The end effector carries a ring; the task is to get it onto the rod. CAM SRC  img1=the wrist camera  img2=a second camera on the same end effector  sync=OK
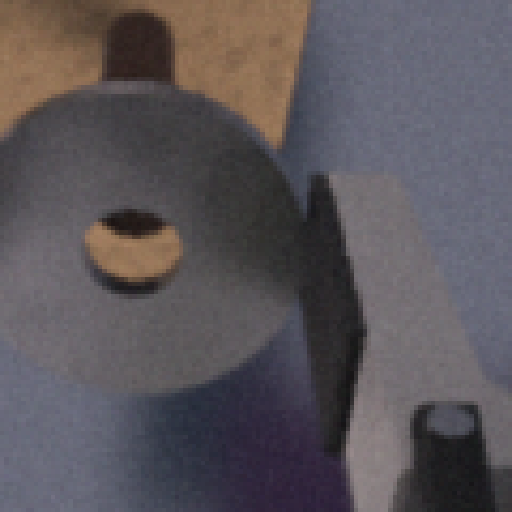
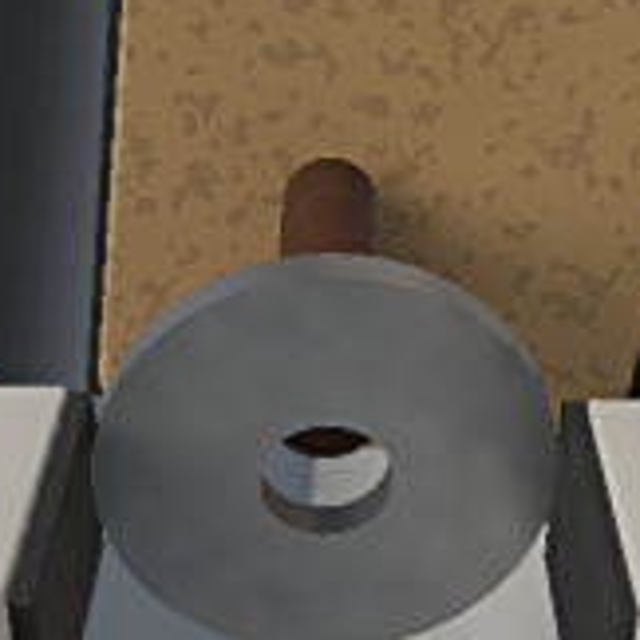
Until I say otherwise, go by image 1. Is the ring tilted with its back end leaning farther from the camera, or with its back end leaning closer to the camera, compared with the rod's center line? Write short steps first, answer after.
Leading end at [134, 237]
10 mm back along its center line: [129, 274]
If it were straight, that would be at [133, 279]
The difference has a component of 4.2 px closer to the camera
At about 6.24 px/mm, that's 4.2 / 6.24 = 0.7 mm
Its back end leans asin(0.7 / 10) = 4° that way, so its leading end points farther from the camera
Final answer: closer
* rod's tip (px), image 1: [135, 200]
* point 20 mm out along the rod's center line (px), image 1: [134, 281]
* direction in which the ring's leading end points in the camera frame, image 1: [0.07, -0.49, 0.87]
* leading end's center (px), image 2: [324, 454]
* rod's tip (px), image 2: [324, 407]
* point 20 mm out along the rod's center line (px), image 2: [322, 512]
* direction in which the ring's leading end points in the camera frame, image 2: [-0.03, -0.60, 0.80]
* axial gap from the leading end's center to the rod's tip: 9.5 mm
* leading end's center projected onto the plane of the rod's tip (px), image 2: [325, 407]
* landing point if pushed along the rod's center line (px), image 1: [135, 200]

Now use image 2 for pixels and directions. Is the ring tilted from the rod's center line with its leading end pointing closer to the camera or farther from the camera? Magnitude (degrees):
closer, 4 degrees

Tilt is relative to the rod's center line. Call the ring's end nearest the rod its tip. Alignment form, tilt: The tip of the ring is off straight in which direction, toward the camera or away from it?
The tip is off straight by 4° toward the camera.
